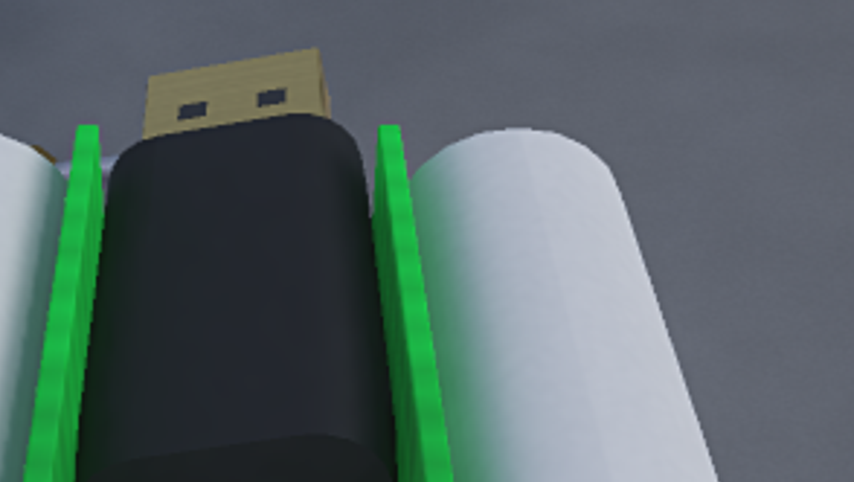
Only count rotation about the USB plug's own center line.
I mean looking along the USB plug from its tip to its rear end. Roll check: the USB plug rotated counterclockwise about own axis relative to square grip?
No
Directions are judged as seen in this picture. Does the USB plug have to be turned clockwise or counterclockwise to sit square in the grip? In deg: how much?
11° clockwise
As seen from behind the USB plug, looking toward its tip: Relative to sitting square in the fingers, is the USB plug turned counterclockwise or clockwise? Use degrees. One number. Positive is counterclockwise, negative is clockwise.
11
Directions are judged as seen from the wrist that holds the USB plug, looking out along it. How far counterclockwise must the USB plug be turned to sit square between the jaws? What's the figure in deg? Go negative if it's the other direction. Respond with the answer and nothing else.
-11
